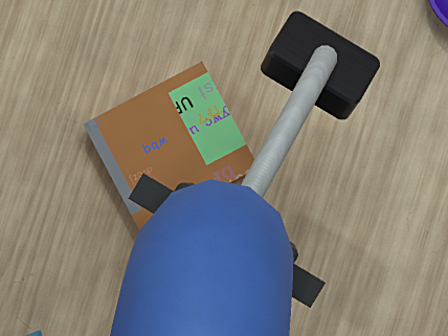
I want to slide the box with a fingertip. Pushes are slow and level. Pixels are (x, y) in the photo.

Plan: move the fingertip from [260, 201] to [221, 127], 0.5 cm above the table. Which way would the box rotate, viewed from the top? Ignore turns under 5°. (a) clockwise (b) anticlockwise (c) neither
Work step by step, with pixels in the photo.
In the photo, it goes mostly up.
The center of mass is at [171, 147].
The push's line passes right of the center of mass.
Pushing up, right of the center of mass, turns it counterclockwise.
Answer: b
